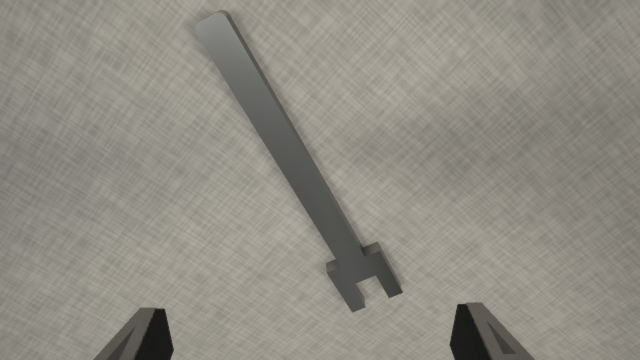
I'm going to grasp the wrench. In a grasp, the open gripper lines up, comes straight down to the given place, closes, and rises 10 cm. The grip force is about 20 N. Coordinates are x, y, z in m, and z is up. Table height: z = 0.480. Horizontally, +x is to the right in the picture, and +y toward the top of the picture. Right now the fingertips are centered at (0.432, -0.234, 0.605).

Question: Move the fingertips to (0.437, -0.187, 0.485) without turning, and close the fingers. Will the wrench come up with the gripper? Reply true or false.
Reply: false

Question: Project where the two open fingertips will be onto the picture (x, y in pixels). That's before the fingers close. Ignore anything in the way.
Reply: (241, 31) and (396, 30)

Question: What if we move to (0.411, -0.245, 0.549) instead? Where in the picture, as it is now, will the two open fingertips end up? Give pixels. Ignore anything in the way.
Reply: (157, 230) and (343, 228)

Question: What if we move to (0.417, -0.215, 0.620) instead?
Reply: (42, 317) and (410, 311)

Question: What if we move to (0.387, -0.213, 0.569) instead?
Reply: (28, 177) and (265, 175)
